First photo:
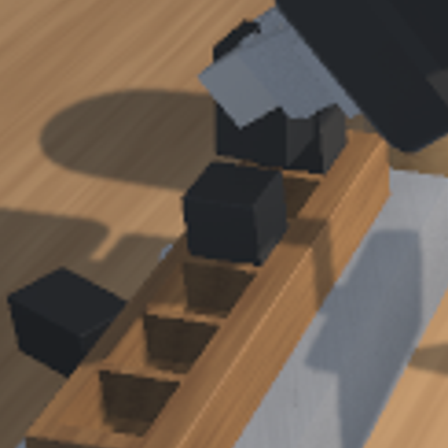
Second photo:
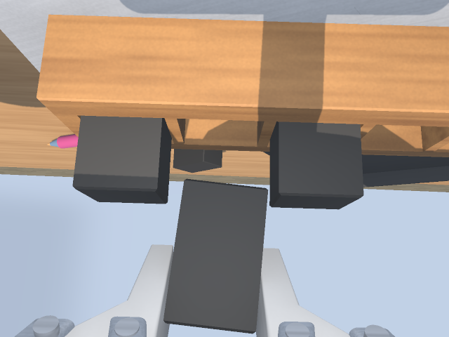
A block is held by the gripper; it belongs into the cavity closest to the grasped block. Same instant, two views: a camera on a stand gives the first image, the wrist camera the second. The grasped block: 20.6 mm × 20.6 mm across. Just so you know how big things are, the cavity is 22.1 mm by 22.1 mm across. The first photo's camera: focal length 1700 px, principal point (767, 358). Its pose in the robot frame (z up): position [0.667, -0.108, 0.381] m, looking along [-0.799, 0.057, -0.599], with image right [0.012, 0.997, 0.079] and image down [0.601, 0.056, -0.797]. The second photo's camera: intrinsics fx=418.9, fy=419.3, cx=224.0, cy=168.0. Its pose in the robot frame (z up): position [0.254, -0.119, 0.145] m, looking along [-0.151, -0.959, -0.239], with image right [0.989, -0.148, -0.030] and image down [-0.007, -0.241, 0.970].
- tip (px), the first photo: (265, 147)
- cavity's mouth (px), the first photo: (272, 194)
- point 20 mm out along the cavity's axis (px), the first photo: (265, 134)
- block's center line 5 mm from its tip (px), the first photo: (265, 132)
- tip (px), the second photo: (225, 192)
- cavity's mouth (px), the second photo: (220, 133)
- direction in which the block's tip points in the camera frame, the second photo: [0.11, -0.95, 0.30]
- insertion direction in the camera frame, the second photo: [0.03, -0.97, 0.24]
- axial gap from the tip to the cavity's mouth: 16.6 mm
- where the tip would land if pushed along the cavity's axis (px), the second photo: (226, 133)
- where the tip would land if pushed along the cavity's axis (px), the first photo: (270, 197)

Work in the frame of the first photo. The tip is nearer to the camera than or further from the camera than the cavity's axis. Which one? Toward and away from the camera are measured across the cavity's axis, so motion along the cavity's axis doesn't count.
nearer

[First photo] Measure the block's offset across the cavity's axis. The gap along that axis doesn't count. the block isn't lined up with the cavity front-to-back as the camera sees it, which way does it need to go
back, away from the camera

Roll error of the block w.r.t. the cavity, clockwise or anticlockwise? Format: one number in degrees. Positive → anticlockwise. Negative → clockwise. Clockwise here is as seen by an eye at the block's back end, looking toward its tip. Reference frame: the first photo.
-1

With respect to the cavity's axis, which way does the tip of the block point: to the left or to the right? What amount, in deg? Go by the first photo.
left, 5 degrees

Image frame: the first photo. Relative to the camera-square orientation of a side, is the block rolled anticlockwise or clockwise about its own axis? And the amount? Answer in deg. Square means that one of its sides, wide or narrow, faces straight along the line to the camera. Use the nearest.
clockwise, 23 degrees

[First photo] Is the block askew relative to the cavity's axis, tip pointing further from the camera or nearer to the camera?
nearer

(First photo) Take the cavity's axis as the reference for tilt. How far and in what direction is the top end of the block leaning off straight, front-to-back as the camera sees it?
3° away from the camera
